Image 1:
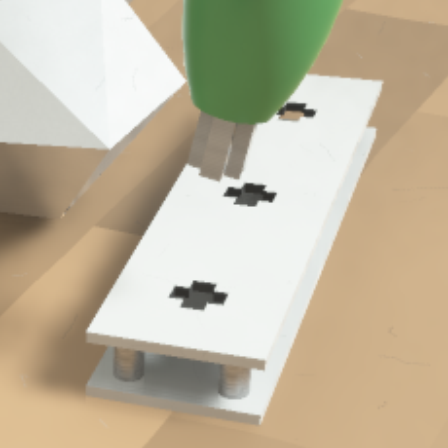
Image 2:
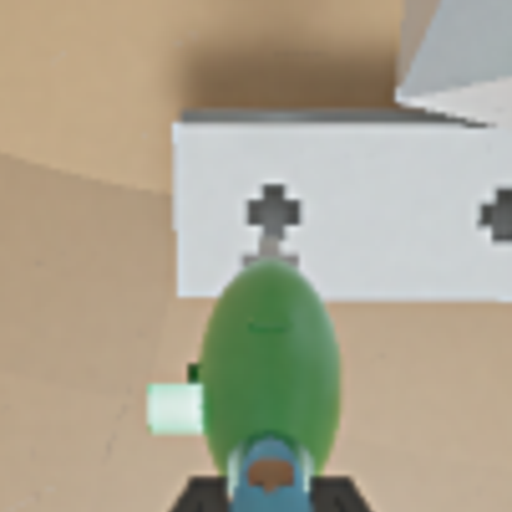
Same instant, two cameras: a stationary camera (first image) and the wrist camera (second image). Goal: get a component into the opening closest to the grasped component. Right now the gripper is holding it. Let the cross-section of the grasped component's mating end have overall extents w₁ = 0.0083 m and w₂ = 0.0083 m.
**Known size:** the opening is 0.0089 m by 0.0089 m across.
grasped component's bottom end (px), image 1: (215, 168)
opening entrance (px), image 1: (198, 295)
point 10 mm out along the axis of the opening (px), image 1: (201, 240)
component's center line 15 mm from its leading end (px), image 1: (239, 76)
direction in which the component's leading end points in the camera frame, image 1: [-0.11, 0.77, 0.62]
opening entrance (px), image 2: (274, 212)
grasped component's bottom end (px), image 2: (269, 263)
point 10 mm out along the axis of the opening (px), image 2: (272, 230)
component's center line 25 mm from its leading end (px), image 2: (270, 351)
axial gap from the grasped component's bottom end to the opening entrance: 22.5 mm
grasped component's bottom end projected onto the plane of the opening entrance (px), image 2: (273, 222)
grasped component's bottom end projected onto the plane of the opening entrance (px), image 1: (207, 296)
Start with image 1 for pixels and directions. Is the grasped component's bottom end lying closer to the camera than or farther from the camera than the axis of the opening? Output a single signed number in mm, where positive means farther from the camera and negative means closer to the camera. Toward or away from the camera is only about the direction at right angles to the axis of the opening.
-0.4
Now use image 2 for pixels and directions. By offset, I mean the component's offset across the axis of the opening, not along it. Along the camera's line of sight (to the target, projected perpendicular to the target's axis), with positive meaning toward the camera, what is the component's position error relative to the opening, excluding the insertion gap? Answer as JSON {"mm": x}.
{"mm": -1.5}
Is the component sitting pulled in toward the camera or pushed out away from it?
Pushed out away from the camera, 1.5 mm.
